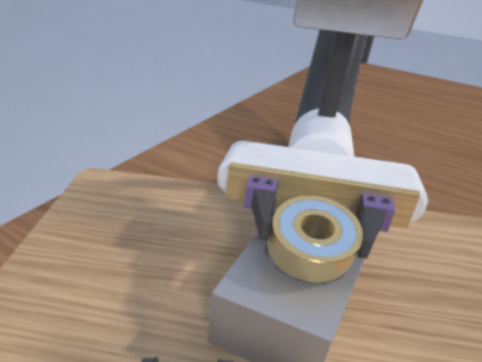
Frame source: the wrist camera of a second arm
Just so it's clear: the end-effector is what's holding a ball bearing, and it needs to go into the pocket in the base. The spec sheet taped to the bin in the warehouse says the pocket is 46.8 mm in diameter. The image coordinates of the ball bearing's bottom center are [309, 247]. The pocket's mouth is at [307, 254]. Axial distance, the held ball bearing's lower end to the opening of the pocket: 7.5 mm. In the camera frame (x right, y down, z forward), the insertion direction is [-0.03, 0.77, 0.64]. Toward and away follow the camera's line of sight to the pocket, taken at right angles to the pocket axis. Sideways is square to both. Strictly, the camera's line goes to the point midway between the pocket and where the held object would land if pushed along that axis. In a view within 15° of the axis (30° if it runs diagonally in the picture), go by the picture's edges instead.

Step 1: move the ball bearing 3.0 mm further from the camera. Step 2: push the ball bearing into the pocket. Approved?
Not yet. Tilt the ball bearing's top 4° to the left and 12° further from the camera, pivoting on its bottom. Then make that move, and guide it straight in.
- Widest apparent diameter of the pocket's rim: 86 px
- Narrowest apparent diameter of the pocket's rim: 50 px
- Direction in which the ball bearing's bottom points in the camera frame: [-0.03, 0.62, 0.79]
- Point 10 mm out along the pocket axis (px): [310, 240]
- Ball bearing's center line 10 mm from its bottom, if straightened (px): [313, 232]
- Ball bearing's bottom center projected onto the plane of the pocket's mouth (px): [306, 258]
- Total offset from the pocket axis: 3.0 mm
